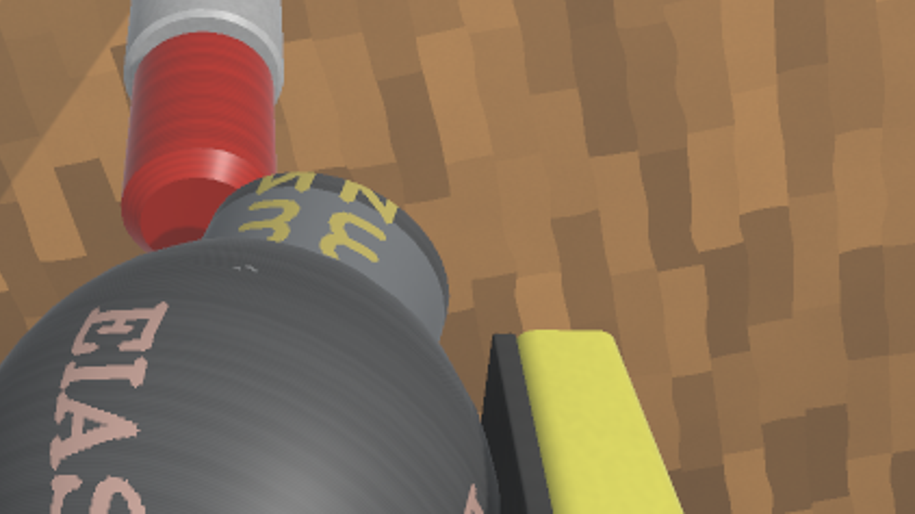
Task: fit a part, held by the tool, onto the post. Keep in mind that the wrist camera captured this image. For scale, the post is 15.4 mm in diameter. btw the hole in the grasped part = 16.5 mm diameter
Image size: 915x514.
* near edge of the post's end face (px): [196, 177]
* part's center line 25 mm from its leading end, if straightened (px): [341, 501]

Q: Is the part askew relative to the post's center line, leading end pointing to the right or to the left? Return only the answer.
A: right

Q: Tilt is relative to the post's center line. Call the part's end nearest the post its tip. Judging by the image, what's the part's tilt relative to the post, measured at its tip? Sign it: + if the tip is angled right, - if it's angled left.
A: 18°
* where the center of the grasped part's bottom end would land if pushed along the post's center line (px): [320, 203]
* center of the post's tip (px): [198, 223]
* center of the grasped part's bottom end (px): [325, 273]

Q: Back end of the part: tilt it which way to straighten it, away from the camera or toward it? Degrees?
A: Away from the camera, 2°

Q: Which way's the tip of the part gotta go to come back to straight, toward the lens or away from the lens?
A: Toward
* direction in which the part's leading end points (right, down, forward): [0.30, -0.46, 0.83]
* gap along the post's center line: 0.0096 m
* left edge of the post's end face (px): [140, 224]

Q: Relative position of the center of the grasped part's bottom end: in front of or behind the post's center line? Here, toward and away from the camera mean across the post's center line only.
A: in front

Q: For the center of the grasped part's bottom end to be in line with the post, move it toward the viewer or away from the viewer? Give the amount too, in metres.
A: away, 0.0023 m
